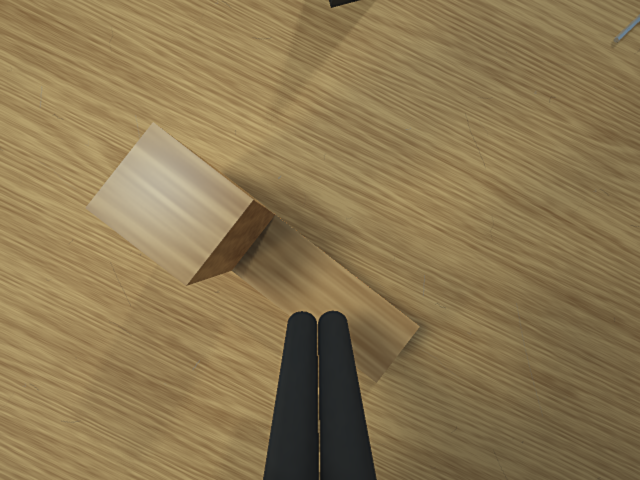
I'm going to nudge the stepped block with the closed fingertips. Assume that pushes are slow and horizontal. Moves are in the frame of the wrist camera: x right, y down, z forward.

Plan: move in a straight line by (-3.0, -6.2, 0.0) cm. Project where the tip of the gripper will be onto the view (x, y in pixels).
(246, 184)

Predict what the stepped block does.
It slides, and turns counterclockwise by about 10° (seen from above).

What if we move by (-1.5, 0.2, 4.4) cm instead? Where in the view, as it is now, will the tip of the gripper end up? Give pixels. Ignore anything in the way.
(291, 311)

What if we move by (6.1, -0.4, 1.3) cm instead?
(450, 313)

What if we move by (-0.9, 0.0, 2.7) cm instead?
(301, 315)

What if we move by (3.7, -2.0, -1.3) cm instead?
(415, 288)

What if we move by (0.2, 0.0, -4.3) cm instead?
(323, 373)
